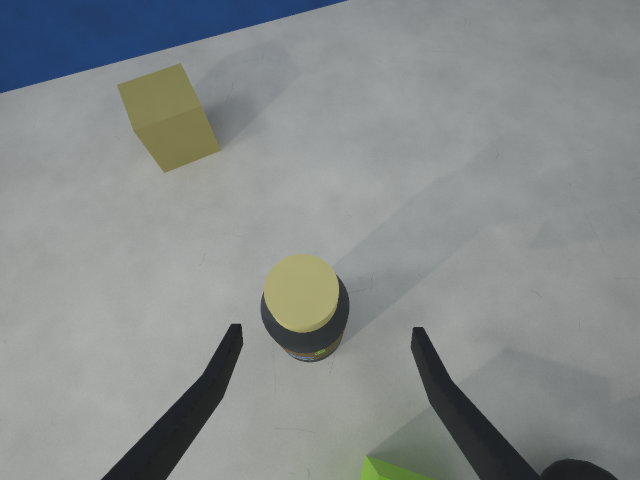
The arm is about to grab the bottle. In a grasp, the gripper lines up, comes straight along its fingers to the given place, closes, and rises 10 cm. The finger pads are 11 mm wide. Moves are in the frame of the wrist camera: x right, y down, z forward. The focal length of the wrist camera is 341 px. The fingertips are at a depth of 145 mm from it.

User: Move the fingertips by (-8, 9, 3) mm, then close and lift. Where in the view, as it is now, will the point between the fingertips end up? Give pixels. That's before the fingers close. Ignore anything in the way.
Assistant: (308, 354)

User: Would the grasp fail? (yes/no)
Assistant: yes
